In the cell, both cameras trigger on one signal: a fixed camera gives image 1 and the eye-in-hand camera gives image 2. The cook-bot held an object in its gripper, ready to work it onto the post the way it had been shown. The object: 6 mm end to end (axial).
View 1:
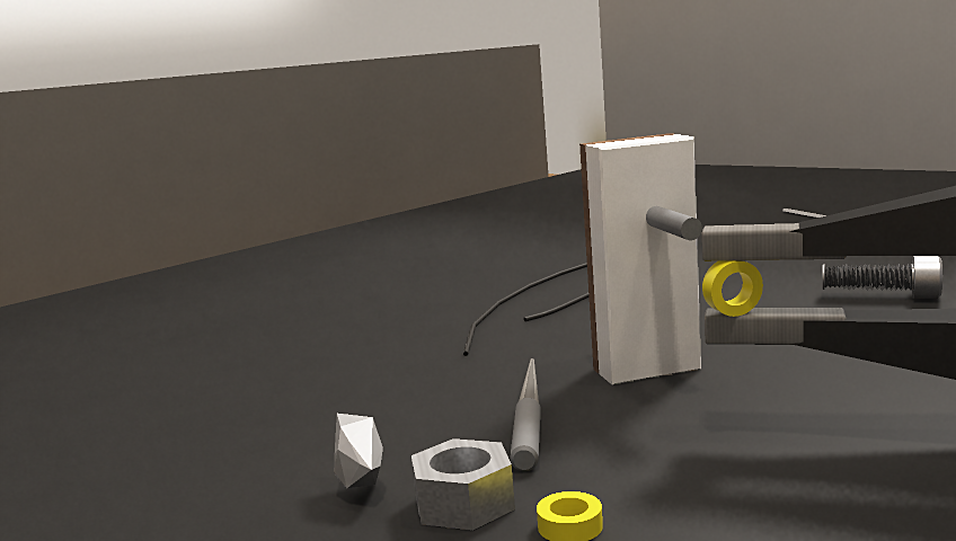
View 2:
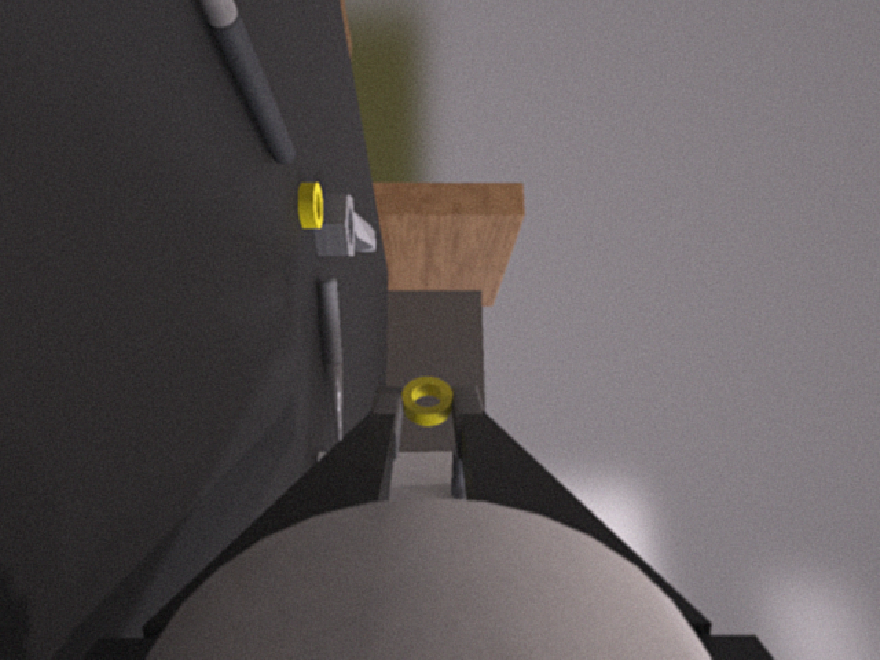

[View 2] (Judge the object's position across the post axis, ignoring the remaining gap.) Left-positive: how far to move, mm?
-12.9 mm
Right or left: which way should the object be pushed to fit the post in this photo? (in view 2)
It should be pushed to the right.
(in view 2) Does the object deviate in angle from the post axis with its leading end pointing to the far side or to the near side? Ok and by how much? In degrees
Near side, 1°
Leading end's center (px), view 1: (727, 284)
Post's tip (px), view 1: (691, 229)
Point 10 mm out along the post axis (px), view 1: (706, 234)
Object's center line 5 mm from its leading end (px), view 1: (735, 288)
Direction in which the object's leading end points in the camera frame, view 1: [-0.23, -0.21, 0.95]
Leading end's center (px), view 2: (427, 406)
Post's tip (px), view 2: (462, 451)
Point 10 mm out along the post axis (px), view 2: (464, 434)
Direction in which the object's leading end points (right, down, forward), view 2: [0.00, 0.74, 0.67]
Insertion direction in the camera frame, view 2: [0.00, 0.73, 0.68]
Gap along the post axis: 24.2 mm
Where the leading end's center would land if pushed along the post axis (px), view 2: (427, 449)
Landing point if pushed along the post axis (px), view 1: (690, 268)
